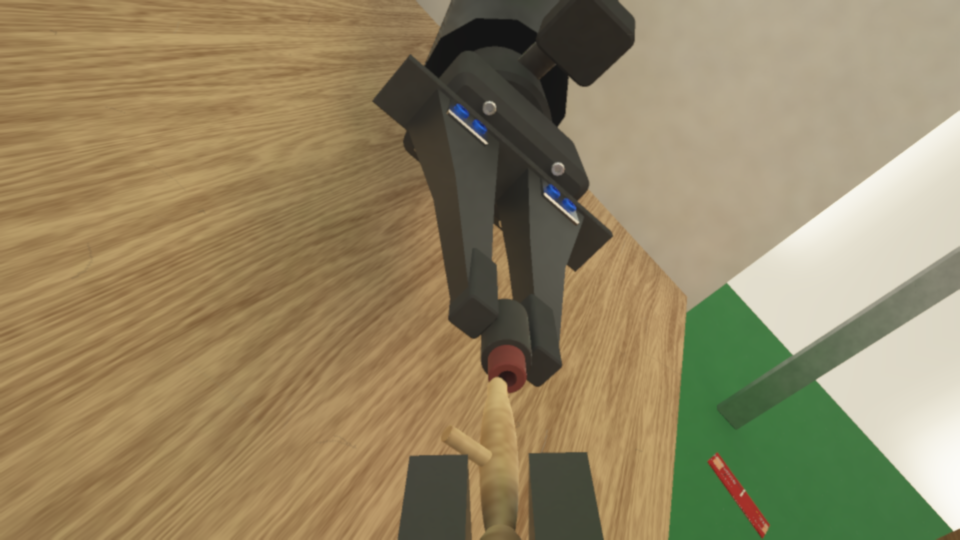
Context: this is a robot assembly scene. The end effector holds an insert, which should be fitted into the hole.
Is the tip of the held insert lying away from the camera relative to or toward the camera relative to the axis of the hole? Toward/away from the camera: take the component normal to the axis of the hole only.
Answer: Toward
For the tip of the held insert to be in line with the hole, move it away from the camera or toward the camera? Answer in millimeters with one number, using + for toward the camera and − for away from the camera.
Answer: -5
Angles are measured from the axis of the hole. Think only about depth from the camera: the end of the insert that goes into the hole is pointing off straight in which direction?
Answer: Toward the camera
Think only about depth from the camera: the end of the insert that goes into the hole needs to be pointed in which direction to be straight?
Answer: Away from the camera
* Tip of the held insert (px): [497, 382]
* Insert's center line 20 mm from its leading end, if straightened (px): [498, 454]
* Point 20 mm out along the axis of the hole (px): [510, 445]
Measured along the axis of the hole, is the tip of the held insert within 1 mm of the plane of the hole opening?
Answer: No
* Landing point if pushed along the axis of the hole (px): [496, 359]
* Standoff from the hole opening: 8 mm
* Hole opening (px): [507, 379]
